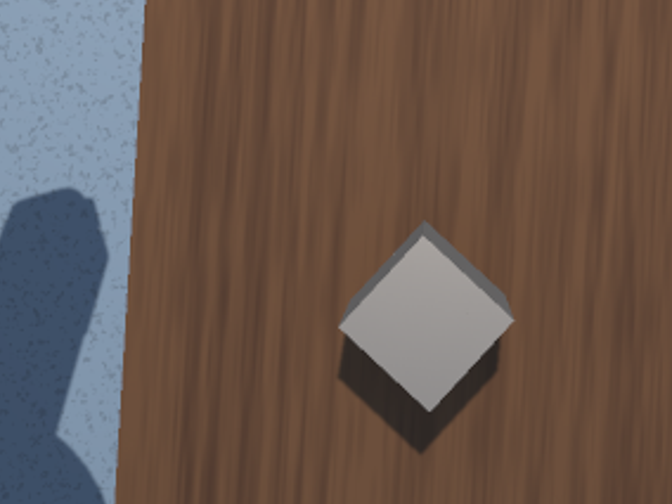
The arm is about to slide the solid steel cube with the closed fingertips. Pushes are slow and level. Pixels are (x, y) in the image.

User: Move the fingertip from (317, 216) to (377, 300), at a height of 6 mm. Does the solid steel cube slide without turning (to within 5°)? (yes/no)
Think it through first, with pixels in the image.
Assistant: In the image, it goes mostly down.
The center of mass is at (427, 309). Projected to the push's height, it's at (427, 302).
The push's line passes left of the center of mass.
Pushing down, left of the center of mass, turns it counterclockwise.
Answer: no
